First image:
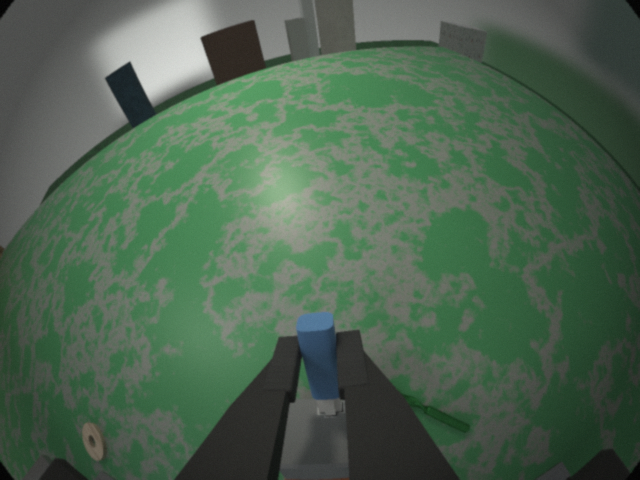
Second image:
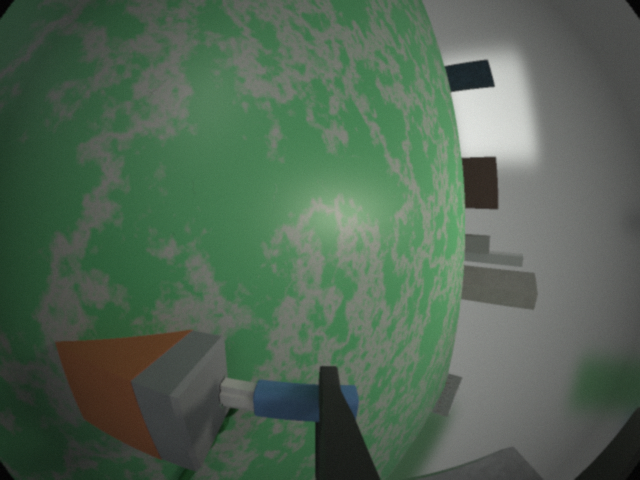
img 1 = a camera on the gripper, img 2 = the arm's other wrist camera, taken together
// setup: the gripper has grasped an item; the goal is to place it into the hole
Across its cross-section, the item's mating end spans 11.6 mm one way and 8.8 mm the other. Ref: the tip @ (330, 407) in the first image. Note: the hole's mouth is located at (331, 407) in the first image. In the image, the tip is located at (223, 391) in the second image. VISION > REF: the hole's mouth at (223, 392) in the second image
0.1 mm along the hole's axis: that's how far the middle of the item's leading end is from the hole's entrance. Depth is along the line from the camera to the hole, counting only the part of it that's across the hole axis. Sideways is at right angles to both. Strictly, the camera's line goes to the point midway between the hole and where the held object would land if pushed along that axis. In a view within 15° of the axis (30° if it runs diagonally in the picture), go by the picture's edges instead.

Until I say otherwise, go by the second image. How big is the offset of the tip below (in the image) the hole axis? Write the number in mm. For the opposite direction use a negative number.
-0.2
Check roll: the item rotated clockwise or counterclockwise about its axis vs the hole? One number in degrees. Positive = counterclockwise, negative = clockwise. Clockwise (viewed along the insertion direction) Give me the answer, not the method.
-1
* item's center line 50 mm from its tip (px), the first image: (317, 334)
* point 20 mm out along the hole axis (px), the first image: (326, 383)
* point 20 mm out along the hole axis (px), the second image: (268, 399)
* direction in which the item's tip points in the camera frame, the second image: [-1.00, -0.06, -0.02]
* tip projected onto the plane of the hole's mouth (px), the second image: (223, 391)
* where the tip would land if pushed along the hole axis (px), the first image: (330, 407)
